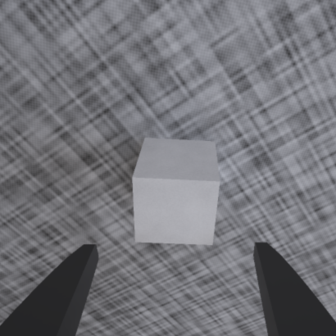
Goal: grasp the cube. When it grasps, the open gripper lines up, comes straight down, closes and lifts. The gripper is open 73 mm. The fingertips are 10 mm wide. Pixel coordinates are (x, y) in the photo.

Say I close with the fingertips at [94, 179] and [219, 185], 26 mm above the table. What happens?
It's held firmly, and lifts cleanly.
